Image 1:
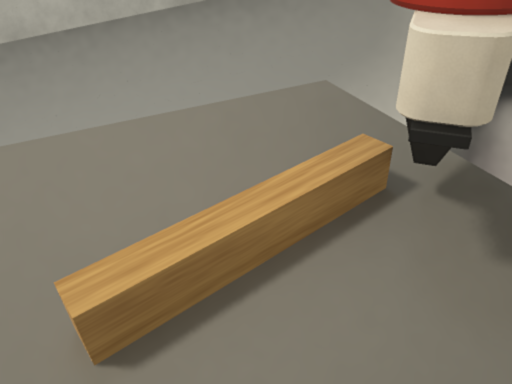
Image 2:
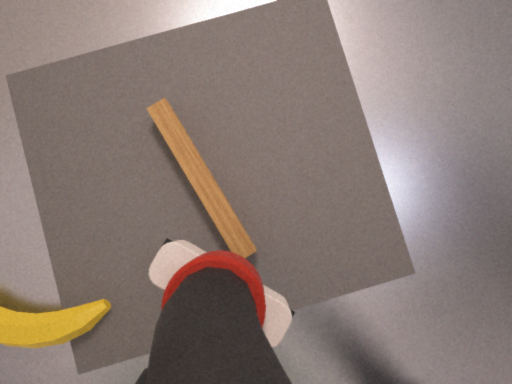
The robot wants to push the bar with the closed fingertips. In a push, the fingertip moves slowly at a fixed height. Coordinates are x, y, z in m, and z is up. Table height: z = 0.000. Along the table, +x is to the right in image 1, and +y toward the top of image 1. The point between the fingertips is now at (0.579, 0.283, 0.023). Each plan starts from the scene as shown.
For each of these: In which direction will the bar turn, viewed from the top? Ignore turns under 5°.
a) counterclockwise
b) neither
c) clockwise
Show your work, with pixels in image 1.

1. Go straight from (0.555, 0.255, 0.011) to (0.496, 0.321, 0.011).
Center of mass: (257, 224)
Path: (393, 208) to (279, 151)
Looking along the push, its line passes 0.065 m right of the center of mass.
Pushing on the right turns it counterclockwise.
Answer: a

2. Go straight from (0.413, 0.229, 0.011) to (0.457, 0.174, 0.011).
Center of mass: (257, 224)
Path: (120, 250) to (194, 344)
Looking along the push, its line passes 0.061 m right of the center of mass.
Pushing on the right turns it counterclockwise.
Answer: a

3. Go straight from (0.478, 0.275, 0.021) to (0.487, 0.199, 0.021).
Center of mass: (257, 224)
Path: (251, 177) to (271, 275)
Looking along the push, its line passes 0.001 m left of the center of mass.
The fingertip meets that side 32° from head-on, so it slides along it, and the force ends up left of the center of mass.
That turns it clockwise.
Answer: c
